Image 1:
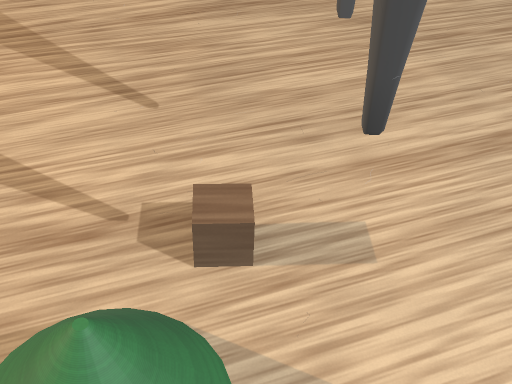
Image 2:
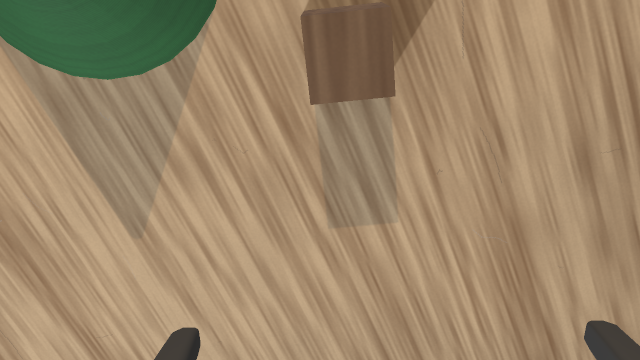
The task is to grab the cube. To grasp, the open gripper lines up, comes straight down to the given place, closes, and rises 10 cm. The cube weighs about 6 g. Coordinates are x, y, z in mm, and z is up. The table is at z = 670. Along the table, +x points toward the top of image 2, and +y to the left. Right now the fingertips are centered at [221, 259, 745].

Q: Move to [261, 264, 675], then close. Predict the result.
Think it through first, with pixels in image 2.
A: Open fingertips: [226, 51] and [476, 44]
Their height above the table: 5 mm
Way in: clear.
The fingers overlap it by 16 mm from their tips.
Width at the pads: 21 mm
Once gripped, the pads press on it head-on.
Weight: about 6 g
Center of mass: [347, 51], 0 mm horizontally from the middle of where it's gripped
The pads can hold that.
Answer: It's held firmly, and lifts cleanly.
